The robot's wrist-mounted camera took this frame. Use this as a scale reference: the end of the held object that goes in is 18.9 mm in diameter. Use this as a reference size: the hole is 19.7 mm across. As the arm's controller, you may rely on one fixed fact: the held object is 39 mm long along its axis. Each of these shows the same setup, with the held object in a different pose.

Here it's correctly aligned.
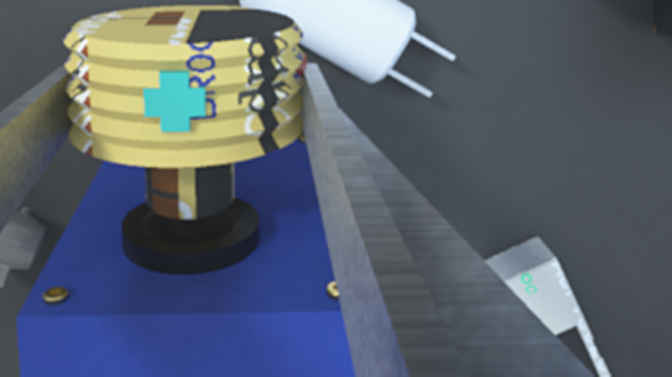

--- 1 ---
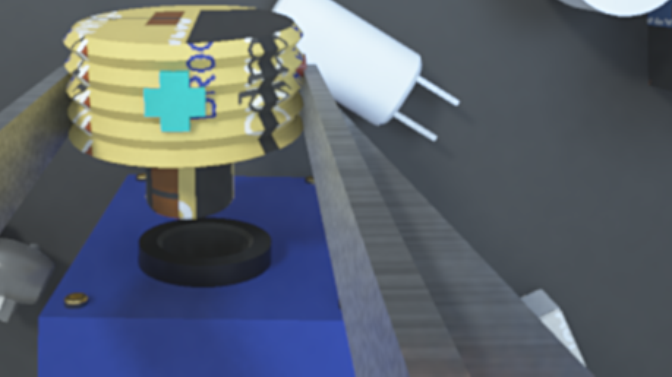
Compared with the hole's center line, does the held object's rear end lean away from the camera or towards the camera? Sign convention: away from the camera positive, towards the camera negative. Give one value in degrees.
-7
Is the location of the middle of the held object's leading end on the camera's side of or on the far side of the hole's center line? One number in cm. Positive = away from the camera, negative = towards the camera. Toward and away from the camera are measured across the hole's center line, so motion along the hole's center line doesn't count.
-0.49
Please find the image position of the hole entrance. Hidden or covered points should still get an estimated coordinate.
[205, 239]

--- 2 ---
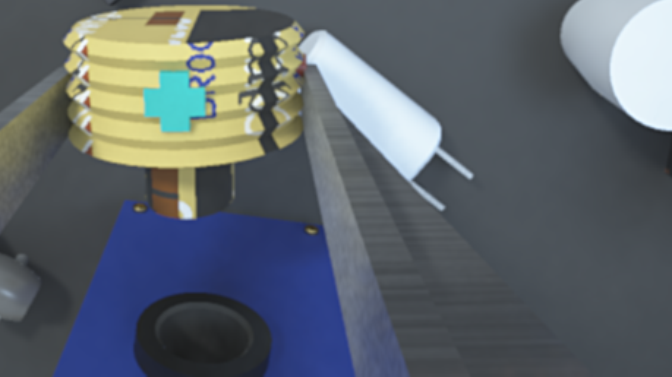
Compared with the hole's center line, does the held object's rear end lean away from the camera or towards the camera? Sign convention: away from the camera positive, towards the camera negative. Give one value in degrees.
1
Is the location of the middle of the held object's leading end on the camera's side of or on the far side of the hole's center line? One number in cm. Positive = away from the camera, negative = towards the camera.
0.37
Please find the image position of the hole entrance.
[204, 331]

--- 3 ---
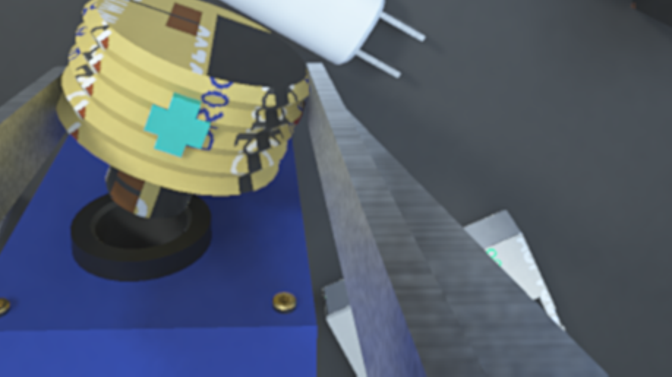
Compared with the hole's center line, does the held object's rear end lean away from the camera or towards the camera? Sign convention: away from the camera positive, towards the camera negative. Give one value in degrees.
-5
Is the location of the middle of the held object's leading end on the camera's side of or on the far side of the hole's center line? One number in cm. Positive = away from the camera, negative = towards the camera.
0.52
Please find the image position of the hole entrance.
[141, 219]

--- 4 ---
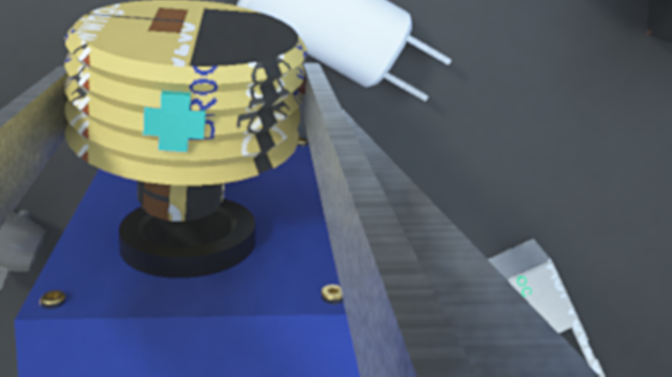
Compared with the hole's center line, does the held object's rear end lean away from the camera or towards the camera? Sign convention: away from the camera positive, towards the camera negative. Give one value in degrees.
-7
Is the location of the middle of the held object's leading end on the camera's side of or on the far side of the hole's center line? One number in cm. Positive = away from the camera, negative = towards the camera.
0.15
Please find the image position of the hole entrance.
[187, 223]

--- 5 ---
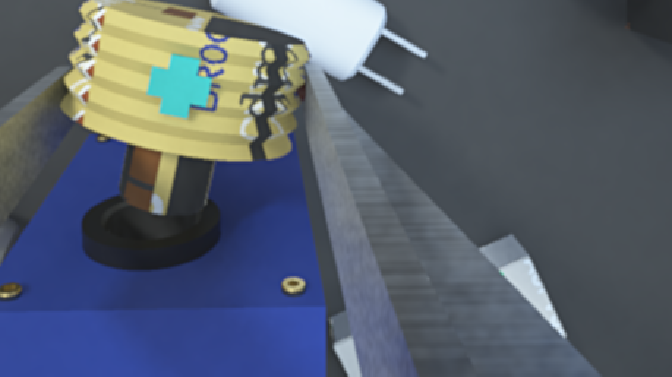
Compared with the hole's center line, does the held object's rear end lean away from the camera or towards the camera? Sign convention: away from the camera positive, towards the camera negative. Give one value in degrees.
3
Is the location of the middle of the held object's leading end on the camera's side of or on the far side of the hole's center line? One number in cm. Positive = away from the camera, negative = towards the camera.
-0.23
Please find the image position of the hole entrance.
[151, 216]

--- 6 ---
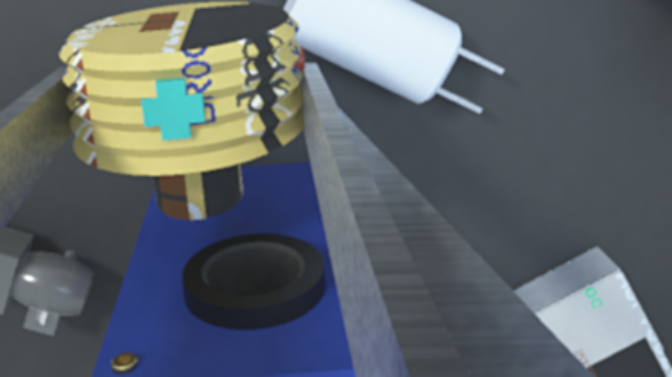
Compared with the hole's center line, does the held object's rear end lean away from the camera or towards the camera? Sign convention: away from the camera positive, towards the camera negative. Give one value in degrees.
-2
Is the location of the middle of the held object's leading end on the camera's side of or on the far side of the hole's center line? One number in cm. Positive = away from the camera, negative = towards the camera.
0.92
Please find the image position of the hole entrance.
[253, 267]
